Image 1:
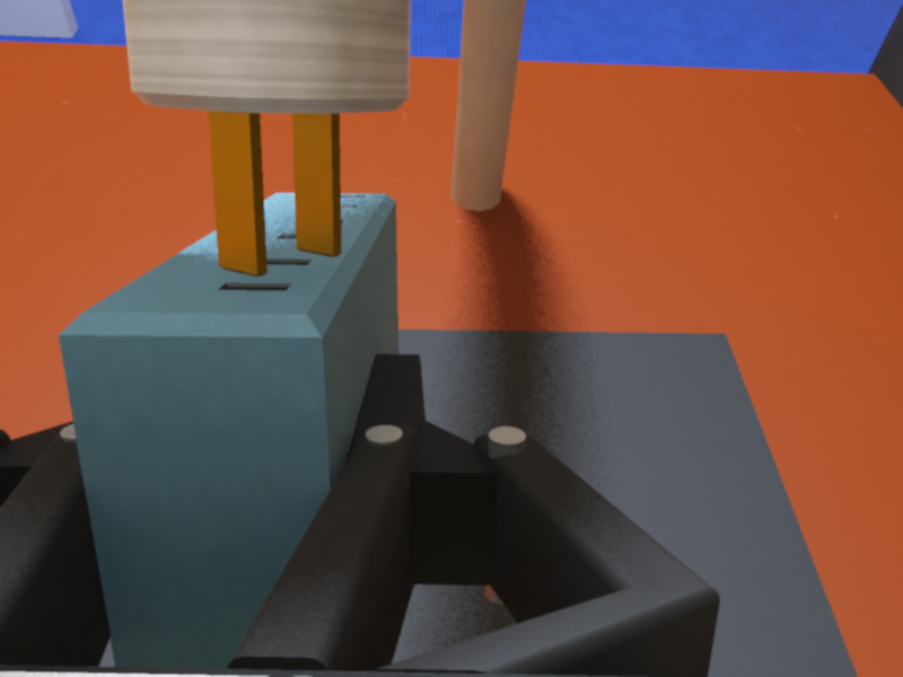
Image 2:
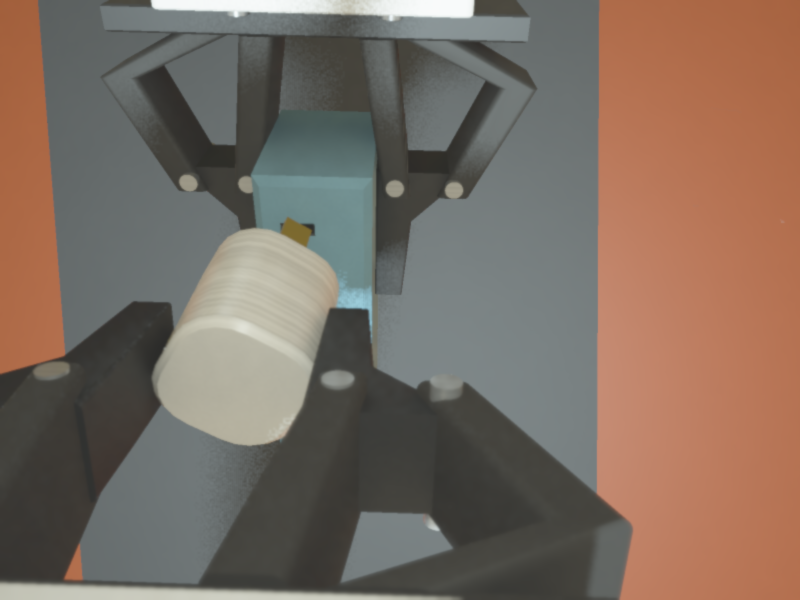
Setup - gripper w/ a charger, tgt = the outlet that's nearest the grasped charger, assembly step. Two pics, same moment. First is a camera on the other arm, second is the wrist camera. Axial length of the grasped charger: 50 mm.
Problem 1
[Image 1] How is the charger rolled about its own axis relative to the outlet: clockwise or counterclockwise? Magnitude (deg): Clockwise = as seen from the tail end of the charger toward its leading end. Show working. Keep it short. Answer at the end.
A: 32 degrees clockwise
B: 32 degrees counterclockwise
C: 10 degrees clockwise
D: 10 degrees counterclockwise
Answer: Across its leading end, its midline runs from [237, 273] to [322, 252]
Matched to the outlet, that would run from [268, 277] to [295, 249]
So it's rolled about 32° clockwise
Final answer: A
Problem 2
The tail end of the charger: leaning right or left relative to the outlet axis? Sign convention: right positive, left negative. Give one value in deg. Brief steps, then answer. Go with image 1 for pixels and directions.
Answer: Leading end at [282, 262]
20 mm back along its center line: [276, 88]
If it were straight, that would be at [271, 88]
The difference has a component of 4.8 px right
At about 9.11 px/mm, that's 4.8 / 9.11 = 0.5 mm
Its tail end leans asin(0.5 / 20) = 1° that way, so its leading end points left
Final answer: +1
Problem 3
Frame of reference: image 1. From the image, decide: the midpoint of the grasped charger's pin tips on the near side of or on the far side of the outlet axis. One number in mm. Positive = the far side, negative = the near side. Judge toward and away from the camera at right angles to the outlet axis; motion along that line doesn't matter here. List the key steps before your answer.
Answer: Image 1: leading end at [282, 262], outlet at [268, 273]
Image 2: leading end at [285, 244], outlet at [299, 252]
Let g be the gap along the axis, d the offset away from image 1's camera, and s the offset to the right in image 1
s ≈ 1.8 mm
In image 1 it looks 1.2 mm out along the axis: 0.97 g + 0.24 d = 1.2
In image 2 it looks -0.9 mm out along the axis: 0.53 g + 0.73 d + 0.42 s = -0.9
Solving: g = 2.2 mm, d = -3.9 mm
Final answer: -3.9
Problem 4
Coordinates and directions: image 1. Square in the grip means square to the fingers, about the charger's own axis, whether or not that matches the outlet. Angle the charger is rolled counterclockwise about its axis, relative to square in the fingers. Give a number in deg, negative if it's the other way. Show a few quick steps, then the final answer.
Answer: Across its leading end, its midline runs from [237, 273] to [322, 252]
Square in the fingers, that would run from [268, 277] to [295, 249]
So it's rolled about 32° clockwise
Final answer: -32
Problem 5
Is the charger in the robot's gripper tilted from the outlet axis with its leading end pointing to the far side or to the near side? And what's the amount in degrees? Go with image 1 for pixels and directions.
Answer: 0 degrees
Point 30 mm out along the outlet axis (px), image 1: [249, 15]
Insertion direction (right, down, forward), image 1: [0.00, 0.95, 0.32]
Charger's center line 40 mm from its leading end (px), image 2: [246, 354]
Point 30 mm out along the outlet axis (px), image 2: [279, 329]
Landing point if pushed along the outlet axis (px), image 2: [286, 240]
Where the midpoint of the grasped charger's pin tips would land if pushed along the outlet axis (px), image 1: [284, 280]
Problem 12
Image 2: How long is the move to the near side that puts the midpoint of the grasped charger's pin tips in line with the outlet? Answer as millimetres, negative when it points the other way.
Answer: -2.4
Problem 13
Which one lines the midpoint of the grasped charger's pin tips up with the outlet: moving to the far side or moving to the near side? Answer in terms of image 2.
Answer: Far side
